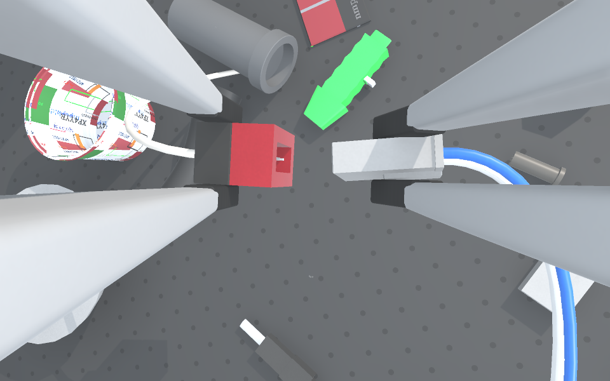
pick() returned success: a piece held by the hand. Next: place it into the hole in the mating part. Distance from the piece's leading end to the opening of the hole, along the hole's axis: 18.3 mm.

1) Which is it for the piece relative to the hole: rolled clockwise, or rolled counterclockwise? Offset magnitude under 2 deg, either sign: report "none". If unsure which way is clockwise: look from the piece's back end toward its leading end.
clockwise
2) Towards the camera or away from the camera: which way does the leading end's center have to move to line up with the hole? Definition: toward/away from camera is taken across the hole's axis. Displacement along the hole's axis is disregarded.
away
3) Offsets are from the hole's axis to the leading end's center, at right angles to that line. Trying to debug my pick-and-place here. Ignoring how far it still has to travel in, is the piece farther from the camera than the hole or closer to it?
Closer
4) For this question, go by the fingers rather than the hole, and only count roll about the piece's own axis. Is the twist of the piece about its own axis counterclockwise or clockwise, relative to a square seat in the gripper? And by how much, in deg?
clockwise, 5.5 deg
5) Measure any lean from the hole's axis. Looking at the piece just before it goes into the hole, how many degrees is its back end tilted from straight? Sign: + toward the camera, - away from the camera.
+4.3°
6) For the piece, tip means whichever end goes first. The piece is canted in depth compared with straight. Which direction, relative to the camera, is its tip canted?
Away from the camera
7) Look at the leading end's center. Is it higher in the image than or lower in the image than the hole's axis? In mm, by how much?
lower, 0.7 mm
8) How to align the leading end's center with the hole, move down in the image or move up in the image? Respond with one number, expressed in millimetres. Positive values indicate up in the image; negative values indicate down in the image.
0.7
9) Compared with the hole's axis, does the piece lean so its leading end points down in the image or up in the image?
down
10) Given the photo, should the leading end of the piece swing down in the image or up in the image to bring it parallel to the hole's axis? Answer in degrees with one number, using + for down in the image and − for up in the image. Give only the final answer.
-6.4
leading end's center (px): (338, 163)
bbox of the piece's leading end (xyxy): [331, 142, 344, 181]
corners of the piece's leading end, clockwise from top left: (331, 142), (343, 154), (344, 181), (332, 173)
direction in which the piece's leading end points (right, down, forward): [-0.97, 0.05, 0.24]
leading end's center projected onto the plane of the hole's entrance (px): (278, 160)
